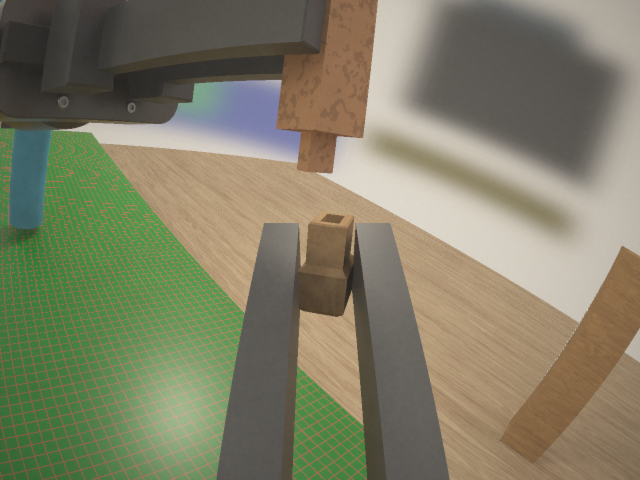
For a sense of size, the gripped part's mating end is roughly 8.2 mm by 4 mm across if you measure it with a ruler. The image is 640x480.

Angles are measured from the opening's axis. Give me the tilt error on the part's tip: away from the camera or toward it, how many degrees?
Toward the camera, 3°

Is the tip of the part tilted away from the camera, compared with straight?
No

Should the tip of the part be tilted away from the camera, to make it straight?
Yes

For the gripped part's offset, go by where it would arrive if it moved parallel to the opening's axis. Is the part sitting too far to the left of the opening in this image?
Yes

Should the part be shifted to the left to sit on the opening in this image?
No

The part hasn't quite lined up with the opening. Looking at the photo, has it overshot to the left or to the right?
It has overshot to the left.

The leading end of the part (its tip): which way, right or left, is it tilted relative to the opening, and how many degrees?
Left, 2°

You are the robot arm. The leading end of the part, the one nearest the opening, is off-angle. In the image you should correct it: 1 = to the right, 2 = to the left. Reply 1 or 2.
1

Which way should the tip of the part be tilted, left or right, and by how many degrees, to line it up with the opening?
Right, 2 degrees
